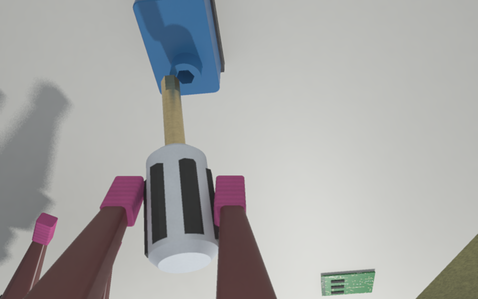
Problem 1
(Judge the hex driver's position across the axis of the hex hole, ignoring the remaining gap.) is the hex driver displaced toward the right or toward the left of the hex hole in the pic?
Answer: toward the left
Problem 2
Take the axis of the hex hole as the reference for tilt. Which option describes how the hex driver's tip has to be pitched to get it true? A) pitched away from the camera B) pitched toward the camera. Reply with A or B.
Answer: A
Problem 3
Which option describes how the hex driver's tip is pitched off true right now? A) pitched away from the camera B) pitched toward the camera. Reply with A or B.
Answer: B
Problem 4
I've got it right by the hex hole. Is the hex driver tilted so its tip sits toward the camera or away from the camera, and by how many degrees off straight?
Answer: Tip toward the camera, 5°
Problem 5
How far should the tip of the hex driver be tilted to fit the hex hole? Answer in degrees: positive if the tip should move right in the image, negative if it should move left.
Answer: +11°
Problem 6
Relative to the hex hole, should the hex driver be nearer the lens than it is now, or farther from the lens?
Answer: Nearer
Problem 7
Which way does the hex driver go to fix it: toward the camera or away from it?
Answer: Toward the camera, 2.2 mm.
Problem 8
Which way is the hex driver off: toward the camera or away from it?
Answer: Away from the camera, 2.2 mm.
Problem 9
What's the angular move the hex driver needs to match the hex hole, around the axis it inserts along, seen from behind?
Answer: 8 degrees counterclockwise
